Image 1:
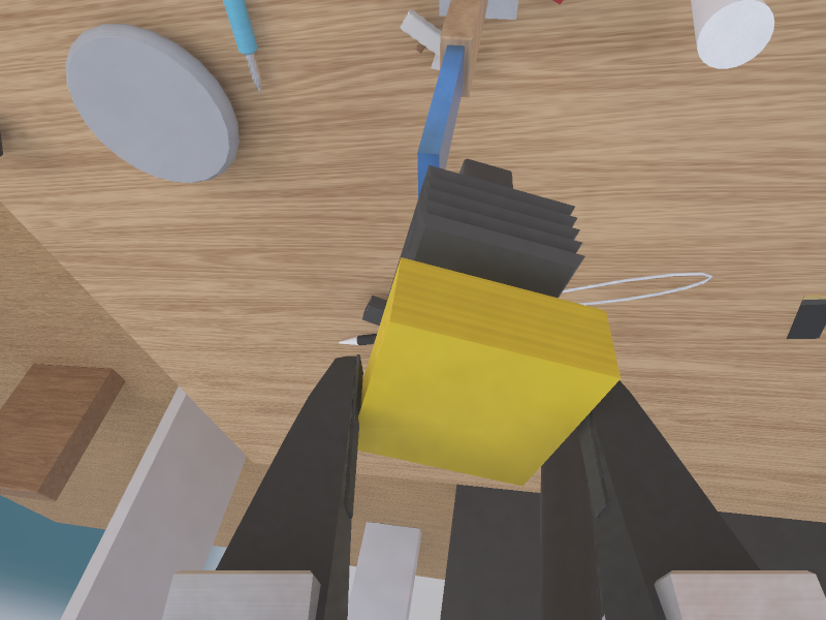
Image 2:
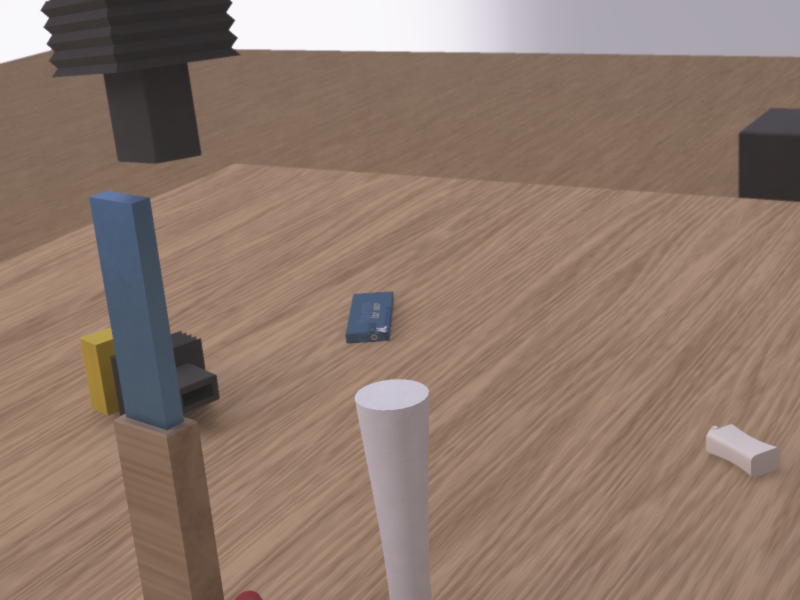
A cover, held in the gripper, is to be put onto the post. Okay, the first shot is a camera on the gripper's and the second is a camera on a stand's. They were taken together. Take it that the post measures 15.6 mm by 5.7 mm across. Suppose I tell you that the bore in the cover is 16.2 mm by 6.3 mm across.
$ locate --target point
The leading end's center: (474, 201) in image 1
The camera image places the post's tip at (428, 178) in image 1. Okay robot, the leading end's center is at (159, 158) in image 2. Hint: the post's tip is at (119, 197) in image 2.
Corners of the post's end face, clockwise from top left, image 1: (417, 152), (439, 154), (438, 202), (418, 200)
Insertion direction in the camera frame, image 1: [0.17, -0.78, 0.61]
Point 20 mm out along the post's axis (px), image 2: (105, 114)
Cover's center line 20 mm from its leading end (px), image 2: (145, 75)
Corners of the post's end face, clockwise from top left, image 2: (88, 196), (107, 190), (150, 197), (131, 204)
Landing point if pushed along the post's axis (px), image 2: (163, 183)
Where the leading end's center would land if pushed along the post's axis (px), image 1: (476, 185)

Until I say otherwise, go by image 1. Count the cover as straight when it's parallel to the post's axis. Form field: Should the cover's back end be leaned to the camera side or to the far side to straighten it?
The back end should be leaned 7° to the far side.

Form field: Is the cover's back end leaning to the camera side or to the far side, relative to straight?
The back end leans 7° to the camera side.

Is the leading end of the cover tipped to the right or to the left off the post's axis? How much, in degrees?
3° left

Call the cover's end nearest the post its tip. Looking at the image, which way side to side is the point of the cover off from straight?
Left

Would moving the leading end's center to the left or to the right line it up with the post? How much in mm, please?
13 mm left

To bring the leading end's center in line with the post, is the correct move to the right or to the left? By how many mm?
13 mm left

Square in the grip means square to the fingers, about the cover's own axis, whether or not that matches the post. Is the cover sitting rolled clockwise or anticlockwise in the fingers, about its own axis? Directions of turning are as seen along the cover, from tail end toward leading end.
Clockwise

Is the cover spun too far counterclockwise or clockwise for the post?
Clockwise

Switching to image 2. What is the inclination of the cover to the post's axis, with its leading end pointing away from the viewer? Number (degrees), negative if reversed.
-8

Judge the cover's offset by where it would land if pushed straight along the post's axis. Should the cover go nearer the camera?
Yes

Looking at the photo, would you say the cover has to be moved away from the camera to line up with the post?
No
